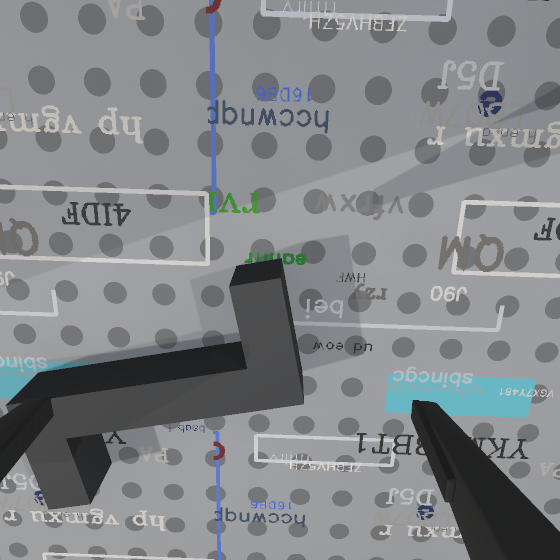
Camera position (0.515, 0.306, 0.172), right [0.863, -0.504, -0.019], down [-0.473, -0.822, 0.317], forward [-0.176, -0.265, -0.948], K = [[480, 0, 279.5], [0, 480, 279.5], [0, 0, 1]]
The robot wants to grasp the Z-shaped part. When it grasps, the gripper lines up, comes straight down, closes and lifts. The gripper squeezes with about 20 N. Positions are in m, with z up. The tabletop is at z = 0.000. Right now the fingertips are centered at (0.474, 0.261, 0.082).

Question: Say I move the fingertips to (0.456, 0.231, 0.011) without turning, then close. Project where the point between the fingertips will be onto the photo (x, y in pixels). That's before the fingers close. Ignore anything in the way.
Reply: (254, 381)

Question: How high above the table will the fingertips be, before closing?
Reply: 0.011 m

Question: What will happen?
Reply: A finger hits the Z-shaped part on the way in.
